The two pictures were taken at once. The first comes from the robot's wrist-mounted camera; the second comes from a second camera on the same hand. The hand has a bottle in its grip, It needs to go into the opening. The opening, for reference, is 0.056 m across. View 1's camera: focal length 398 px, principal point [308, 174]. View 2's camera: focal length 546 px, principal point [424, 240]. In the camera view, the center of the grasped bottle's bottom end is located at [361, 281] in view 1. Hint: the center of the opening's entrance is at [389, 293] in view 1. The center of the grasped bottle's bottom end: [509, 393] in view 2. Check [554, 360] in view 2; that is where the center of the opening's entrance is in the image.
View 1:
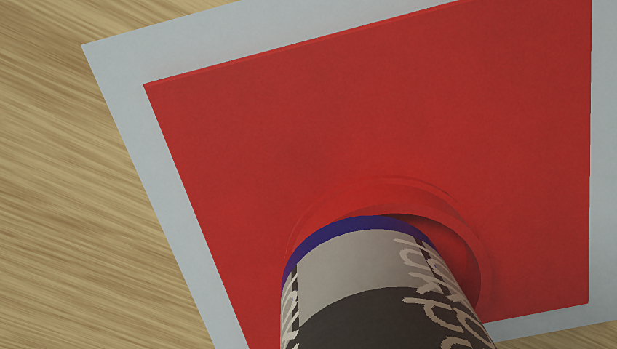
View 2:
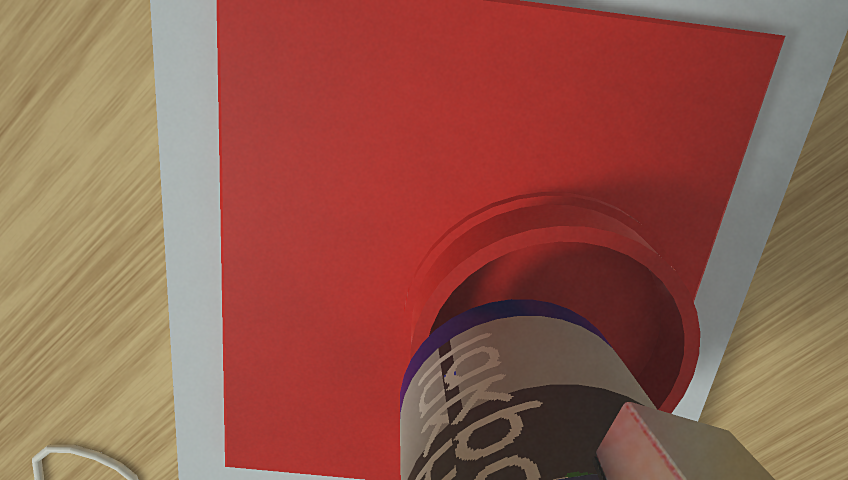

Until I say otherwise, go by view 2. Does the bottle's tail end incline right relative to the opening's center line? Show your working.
Leading end at [509, 393]
20 mm back along its center line: [531, 460]
If it were straight, that would be at [524, 463]
The difference has a component of 6.7 px right
At about 5.5 px/mm, that's 6.7 / 5.5 = 1.2 mm
Its tail end leans asin(1.2 / 20) = 3° that way, so its leading end points left
=> yes
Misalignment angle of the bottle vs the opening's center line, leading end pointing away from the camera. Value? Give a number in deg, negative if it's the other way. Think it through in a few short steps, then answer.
Leading end at [509, 393]
20 mm back along its center line: [531, 460]
If it were straight, that would be at [524, 463]
The difference has a component of 1.5 px closer to the camera
At about 4.27 px/mm, that's 1.5 / 4.27 = 0.4 mm
Its tail end leans asin(0.4 / 20) = 1° that way, so its leading end points farther from the camera
=> 1
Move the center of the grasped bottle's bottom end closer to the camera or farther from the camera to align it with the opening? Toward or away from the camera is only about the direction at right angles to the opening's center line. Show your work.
View 2: leading end at [509, 393], opening at [554, 360]
View 1: leading end at [361, 281], opening at [389, 293]
Let g be the gap along the axis, d the offset away from view 2's camera, and s the offset to the right in view 2
s ≈ -11.3 mm
In view 2 it looks 3.6 mm out along the axis: 0.59 g + 0.8 d + 0.06 s = 3.6
In view 1 it looks -6.9 mm across the axis (right is positive): -0.93 d + 0.37 s = -6.9
Solving: g = 3.3 mm, d = 2.9 mm
=> closer
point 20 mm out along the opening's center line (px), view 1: [404, 343]
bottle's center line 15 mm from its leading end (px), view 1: [371, 319]
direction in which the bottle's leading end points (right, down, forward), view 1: [-0.05, -0.41, 0.91]
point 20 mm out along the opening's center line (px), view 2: [578, 423]
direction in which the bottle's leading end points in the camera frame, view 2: [-0.05, -0.34, 0.94]
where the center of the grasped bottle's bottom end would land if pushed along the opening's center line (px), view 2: [507, 384]
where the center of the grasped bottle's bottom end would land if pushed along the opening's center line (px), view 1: [360, 275]
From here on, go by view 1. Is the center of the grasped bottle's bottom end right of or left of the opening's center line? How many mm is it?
7.3 mm left
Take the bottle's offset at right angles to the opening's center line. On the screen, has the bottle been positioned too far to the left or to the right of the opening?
It has been positioned too far to the left.
